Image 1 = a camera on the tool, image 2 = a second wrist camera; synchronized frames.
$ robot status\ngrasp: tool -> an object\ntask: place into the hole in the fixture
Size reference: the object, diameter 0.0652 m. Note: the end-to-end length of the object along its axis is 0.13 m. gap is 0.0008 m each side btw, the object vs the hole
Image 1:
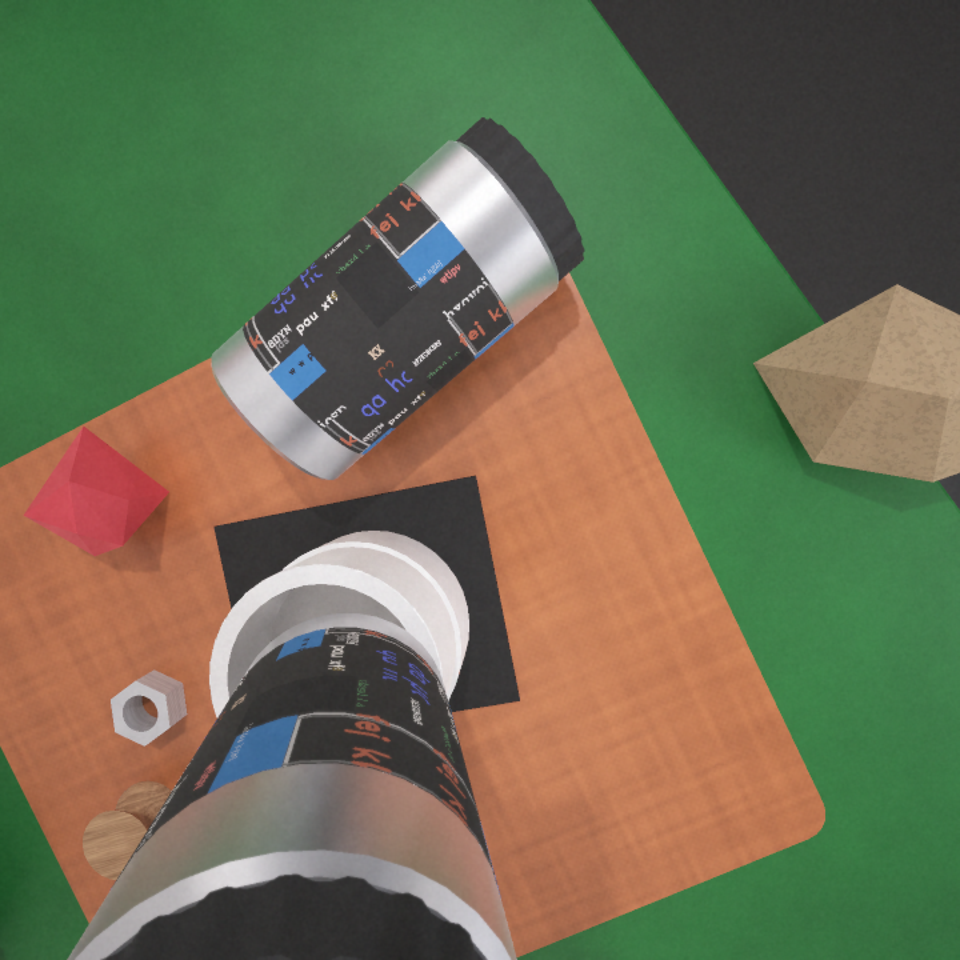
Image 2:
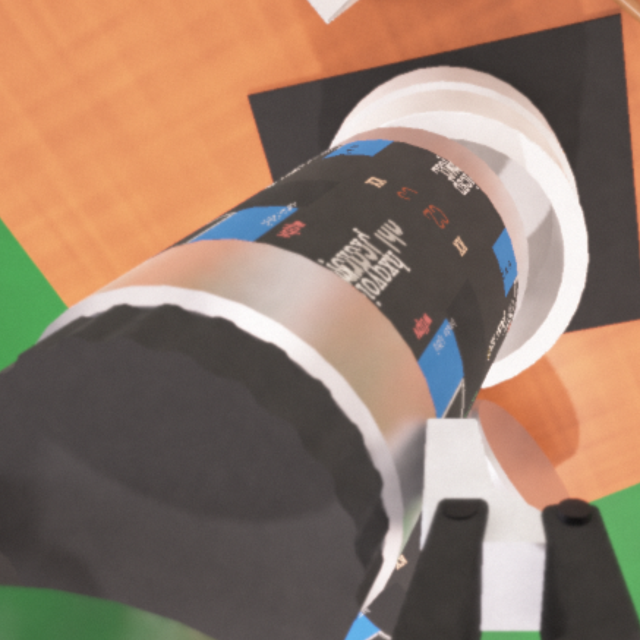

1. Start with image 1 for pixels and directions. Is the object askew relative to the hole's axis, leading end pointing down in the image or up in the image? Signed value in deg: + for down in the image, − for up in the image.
0
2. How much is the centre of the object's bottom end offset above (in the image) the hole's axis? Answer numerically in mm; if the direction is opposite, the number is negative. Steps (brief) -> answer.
Leading end at [343, 713], hole at [324, 683]
Gap along the axis ≈ 9.5 mm
Pushed straight in, it lands at [352, 700]
Its miss has a component of 16.8 px down in the image
Scale that way ≈ 2.95 px/mm
Offset = 16.8 / 2.95 = 5.7 mm
So: -5.7
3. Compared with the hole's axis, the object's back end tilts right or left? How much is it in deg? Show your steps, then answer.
Leading end at [343, 713]
50 mm back along its center line: [330, 804]
If it were straight, that would be at [277, 807]
The difference has a component of 49.9 px right
At about 4.19 px/mm, that's 49.9 / 4.19 = 11.9 mm
Its back end leans asin(11.9 / 50) = 14° that way, so its leading end points left
So: right, 14°
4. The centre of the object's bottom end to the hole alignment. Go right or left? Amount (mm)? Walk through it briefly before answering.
Leading end at [343, 713], hole at [324, 683]
Gap along the axis ≈ 9.5 mm
Pushed straight in, it lands at [352, 700]
Its miss has a component of 28.0 px right
Scale that way ≈ 2.95 px/mm
Offset = 28.0 / 2.95 = 9.5 mm
So: left, 9.5 mm
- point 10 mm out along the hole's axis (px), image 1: [313, 695]
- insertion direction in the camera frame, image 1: [0.07, -0.05, 1.00]
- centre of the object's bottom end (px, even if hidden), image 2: [408, 255]
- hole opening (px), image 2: [444, 264]
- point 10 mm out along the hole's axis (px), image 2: [444, 276]
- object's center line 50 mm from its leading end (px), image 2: [345, 327]
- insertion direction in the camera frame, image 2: [0.00, -0.54, 0.84]
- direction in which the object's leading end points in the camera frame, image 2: [0.24, -0.53, 0.81]
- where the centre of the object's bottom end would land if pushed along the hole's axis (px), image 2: [410, 244]
